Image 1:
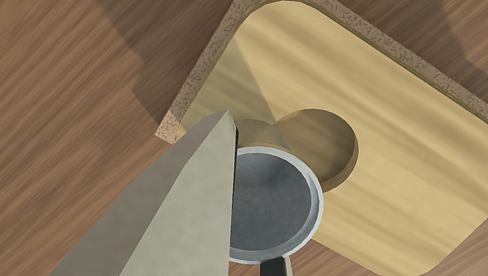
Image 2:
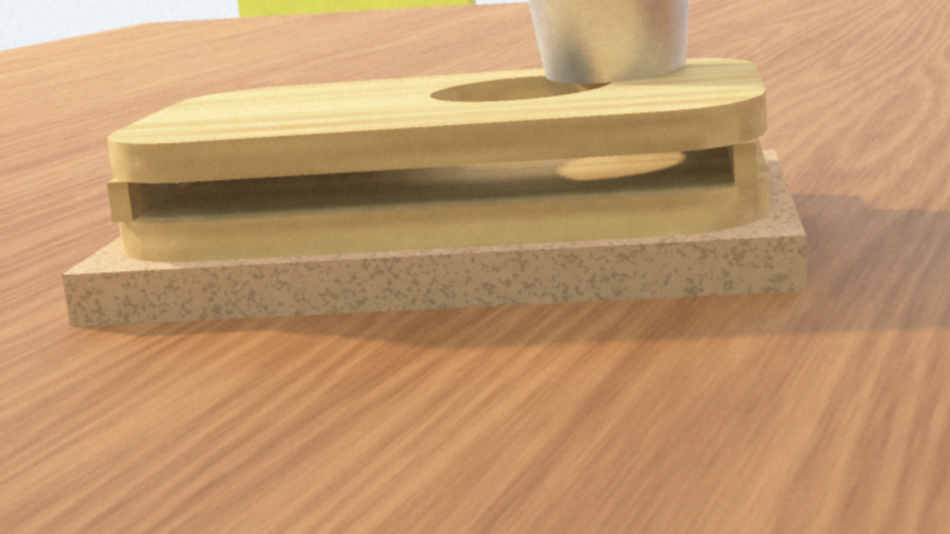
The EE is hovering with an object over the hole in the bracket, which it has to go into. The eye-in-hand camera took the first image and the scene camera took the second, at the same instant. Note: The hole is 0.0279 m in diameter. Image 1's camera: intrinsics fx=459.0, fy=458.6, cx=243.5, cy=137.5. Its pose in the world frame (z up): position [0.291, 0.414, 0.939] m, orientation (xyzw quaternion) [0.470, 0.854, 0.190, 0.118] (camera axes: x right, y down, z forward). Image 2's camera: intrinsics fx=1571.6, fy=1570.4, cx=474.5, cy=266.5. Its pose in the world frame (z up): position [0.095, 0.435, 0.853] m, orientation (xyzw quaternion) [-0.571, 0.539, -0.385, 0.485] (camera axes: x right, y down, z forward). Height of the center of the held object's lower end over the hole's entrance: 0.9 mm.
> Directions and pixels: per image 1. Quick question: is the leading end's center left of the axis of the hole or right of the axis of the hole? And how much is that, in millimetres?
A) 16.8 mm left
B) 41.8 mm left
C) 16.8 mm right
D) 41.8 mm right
A

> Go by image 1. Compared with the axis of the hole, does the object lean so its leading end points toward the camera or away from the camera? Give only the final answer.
Away

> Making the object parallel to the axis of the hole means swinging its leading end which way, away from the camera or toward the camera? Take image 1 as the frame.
Toward
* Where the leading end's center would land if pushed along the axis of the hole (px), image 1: (249, 153)
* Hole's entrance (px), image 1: (309, 154)
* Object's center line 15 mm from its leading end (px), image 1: (252, 180)

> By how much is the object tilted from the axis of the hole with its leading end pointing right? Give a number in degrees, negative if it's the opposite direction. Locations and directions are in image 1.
-3

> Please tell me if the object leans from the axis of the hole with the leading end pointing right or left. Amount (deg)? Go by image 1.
3° left
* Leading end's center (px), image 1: (249, 155)
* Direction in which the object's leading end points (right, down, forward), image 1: [-0.03, -0.40, 0.91]
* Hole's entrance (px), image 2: (520, 87)
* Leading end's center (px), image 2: (615, 68)
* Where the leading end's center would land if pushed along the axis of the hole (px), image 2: (615, 74)
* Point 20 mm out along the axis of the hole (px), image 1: (317, 191)
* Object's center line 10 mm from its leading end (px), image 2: (609, 5)

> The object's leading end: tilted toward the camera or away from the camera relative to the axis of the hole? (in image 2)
Away

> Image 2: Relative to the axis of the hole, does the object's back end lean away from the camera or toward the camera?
Toward
